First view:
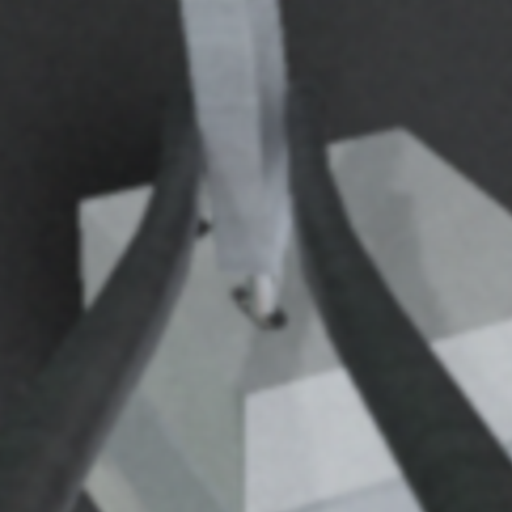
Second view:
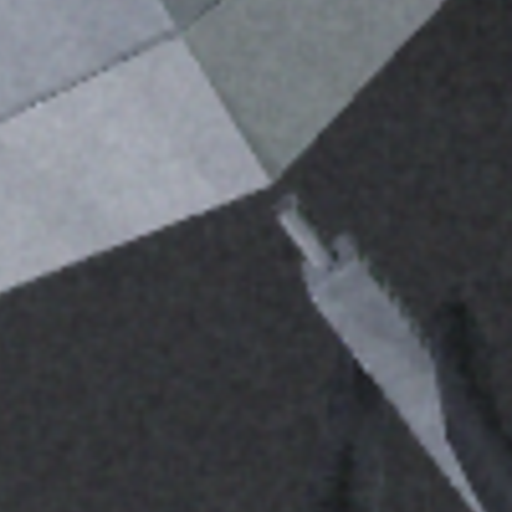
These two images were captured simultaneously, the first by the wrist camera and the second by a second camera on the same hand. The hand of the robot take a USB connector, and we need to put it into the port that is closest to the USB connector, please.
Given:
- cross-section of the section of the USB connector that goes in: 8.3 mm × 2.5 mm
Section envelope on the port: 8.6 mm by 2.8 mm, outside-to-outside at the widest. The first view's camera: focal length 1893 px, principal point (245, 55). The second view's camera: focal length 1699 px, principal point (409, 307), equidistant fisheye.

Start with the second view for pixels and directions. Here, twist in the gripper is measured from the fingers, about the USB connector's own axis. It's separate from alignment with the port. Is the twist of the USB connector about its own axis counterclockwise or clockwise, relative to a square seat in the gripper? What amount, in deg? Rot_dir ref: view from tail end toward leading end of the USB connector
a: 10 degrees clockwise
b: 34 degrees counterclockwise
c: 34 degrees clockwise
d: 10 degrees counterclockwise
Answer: a
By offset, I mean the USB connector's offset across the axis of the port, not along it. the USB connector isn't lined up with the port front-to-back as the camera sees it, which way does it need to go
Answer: back, away from the camera
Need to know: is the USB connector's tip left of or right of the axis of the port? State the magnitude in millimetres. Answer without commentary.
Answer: Left, 2.0 mm
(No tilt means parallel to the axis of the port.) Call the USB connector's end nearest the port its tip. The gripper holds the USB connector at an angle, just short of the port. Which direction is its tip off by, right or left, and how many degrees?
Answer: Left, 5 degrees
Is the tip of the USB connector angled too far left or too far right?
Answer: Too far left
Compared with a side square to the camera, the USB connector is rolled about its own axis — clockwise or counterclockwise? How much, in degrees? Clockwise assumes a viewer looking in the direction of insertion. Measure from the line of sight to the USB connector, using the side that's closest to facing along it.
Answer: Can't tell exactly from this view: somewhere between 20 degrees clockwise and 9 degrees counterclockwise. I'd look again from closer, or from another side.
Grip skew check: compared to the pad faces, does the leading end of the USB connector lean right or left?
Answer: Left
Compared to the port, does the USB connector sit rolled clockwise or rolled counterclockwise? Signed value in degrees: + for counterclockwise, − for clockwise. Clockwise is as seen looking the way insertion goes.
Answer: -37
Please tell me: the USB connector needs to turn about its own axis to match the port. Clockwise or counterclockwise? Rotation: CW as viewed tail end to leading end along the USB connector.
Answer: Counterclockwise
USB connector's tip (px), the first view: (268, 293)
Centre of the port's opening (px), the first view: (258, 307)
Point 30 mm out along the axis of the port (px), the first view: (259, 51)
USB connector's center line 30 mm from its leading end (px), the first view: (235, 36)
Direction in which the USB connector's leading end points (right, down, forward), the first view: [0.11, 0.88, 0.47]
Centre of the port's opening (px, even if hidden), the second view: (271, 141)
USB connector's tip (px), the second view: (285, 203)
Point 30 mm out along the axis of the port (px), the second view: (419, 384)
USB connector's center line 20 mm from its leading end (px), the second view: (405, 363)
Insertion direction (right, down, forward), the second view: [-0.49, -0.81, -0.33]
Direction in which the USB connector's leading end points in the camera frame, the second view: [-0.58, -0.78, -0.25]
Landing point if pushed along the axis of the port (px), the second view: (258, 160)
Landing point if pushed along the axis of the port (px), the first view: (267, 333)
